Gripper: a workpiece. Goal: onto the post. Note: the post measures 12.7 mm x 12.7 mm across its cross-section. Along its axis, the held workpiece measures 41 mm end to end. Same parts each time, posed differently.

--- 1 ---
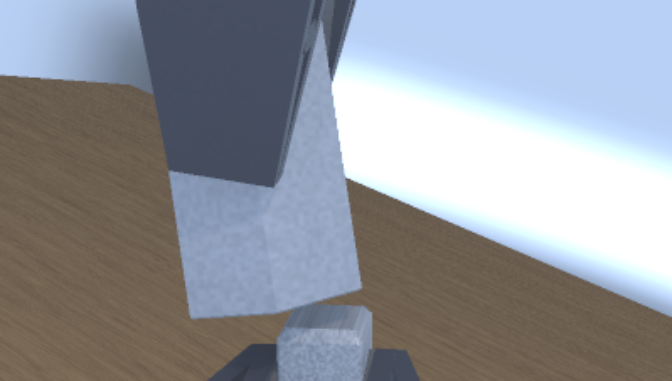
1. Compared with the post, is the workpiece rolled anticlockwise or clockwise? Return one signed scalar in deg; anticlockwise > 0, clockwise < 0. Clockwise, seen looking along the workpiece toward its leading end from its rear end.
13.1
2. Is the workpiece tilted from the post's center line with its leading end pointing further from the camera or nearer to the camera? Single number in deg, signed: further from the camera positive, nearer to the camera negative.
-10.4
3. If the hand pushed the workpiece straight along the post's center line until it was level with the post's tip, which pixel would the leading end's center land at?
(277, 314)
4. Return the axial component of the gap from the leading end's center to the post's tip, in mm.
3.0 mm

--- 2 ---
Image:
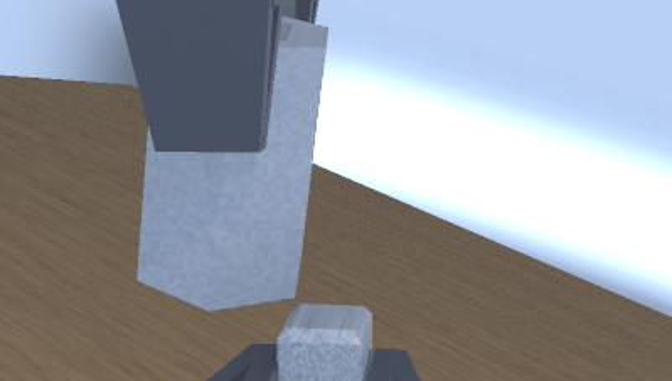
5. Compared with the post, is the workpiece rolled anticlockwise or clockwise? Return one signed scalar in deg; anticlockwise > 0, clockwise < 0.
7.6
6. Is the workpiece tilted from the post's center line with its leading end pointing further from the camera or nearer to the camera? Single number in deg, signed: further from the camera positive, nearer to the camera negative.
7.6
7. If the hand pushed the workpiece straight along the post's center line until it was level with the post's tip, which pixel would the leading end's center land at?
(223, 285)
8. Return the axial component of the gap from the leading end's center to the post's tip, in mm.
2.5 mm

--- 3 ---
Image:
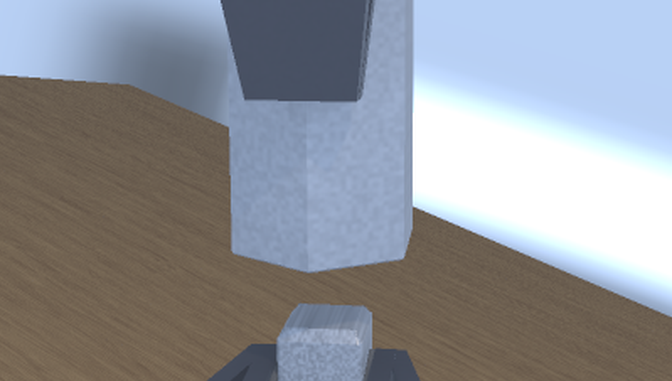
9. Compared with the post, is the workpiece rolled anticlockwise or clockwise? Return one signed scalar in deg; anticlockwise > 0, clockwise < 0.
0.0
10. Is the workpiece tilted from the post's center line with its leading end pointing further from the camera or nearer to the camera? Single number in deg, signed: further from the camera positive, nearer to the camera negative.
0.0
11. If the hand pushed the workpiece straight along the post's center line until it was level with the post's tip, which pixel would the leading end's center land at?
(326, 316)
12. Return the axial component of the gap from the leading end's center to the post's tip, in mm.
11.6 mm

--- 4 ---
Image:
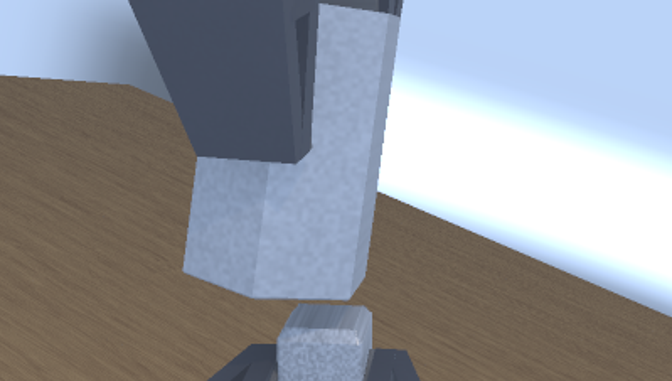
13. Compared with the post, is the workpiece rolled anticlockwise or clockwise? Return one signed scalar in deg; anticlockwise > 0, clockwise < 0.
-1.9
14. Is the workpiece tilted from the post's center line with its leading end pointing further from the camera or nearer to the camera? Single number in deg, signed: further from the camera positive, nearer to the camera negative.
-4.8
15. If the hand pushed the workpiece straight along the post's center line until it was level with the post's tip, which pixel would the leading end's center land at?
(277, 314)
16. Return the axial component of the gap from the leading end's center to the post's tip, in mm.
6.1 mm

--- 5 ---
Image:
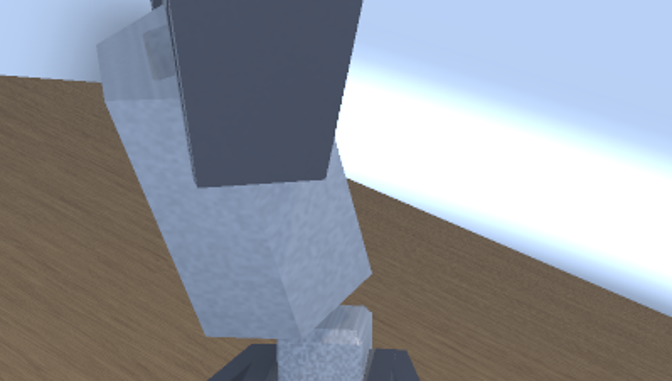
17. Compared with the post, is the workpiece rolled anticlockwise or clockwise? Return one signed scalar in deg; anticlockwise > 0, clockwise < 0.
22.1
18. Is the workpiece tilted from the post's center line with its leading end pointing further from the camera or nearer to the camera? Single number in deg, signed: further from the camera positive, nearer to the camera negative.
25.0
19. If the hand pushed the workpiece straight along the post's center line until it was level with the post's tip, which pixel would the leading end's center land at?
(280, 322)
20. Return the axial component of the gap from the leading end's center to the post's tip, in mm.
7.5 mm

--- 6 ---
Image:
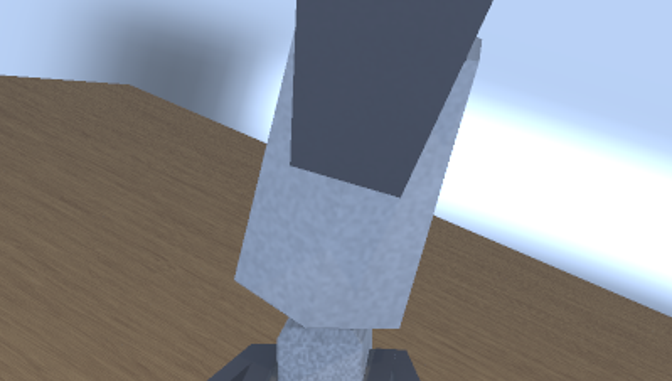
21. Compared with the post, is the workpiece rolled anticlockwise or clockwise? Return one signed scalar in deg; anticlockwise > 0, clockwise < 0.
0.0
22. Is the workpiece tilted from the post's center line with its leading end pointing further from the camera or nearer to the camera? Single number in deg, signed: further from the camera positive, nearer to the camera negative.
8.9
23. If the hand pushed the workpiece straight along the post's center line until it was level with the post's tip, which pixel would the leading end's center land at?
(325, 316)
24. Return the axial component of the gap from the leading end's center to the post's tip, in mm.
5.1 mm

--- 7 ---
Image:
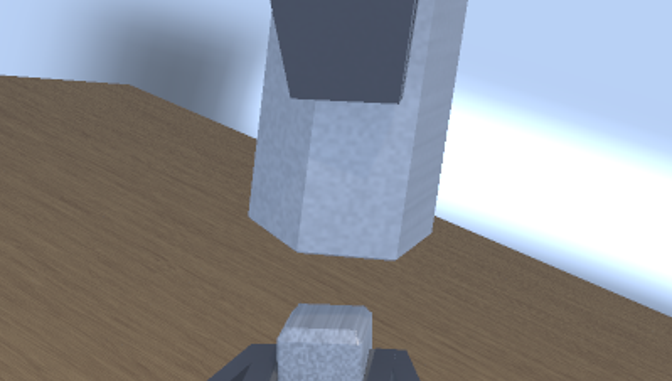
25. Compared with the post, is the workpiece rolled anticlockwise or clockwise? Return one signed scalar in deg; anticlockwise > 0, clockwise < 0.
-17.3
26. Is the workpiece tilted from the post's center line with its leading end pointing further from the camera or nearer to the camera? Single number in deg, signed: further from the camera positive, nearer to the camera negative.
3.9
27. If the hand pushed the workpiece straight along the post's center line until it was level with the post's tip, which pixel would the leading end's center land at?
(341, 303)
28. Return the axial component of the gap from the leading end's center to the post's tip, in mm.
12.5 mm

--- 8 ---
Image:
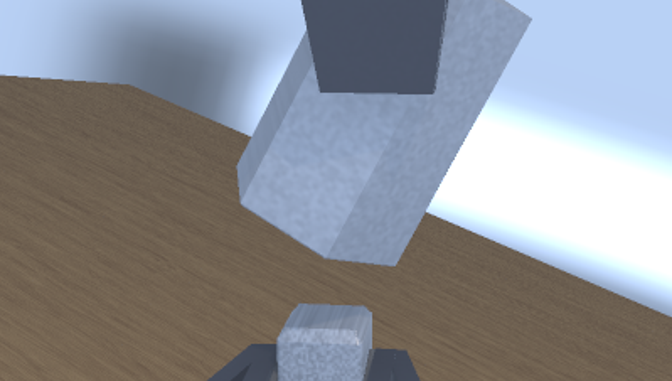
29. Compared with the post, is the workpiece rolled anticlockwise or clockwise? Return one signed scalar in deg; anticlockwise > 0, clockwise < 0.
18.5
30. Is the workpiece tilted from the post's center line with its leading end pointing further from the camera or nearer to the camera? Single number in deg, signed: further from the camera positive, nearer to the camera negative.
4.8
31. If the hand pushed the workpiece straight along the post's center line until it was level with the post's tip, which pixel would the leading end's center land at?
(314, 316)
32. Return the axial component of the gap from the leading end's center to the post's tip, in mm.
15.5 mm
